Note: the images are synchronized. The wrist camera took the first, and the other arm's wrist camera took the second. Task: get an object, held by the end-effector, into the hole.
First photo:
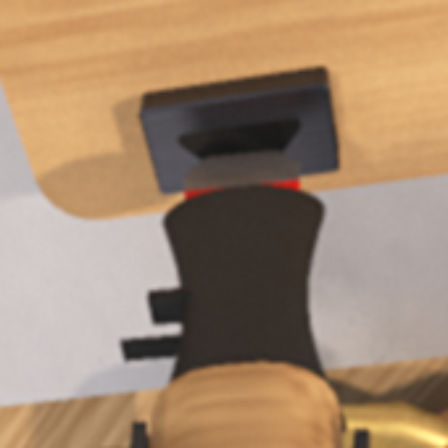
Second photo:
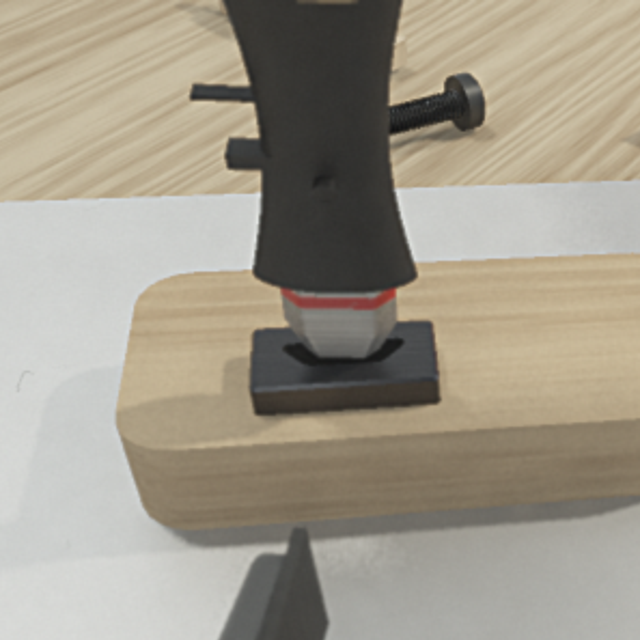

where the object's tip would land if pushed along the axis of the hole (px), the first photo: (243,155)
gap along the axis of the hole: 1.5 mm
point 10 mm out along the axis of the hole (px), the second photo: (335,288)
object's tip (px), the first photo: (242,161)
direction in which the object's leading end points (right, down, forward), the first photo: [-0.01, -0.71, 0.70]
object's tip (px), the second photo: (342,351)
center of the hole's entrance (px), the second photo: (344,352)
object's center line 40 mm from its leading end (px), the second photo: (316,45)
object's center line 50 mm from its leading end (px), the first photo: (247,444)
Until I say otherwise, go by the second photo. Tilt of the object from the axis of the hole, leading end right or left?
left
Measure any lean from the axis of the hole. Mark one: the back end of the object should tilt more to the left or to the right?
left
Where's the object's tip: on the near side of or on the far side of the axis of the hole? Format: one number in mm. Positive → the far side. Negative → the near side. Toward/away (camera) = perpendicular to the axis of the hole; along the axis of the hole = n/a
-1.8
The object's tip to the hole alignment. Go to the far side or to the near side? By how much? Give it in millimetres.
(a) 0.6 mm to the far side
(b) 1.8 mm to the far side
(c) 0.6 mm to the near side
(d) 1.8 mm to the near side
b
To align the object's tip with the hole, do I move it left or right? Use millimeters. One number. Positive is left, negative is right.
-0.2
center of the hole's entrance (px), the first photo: (241,143)
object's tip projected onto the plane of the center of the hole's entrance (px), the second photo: (343,360)
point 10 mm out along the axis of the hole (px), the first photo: (238,188)
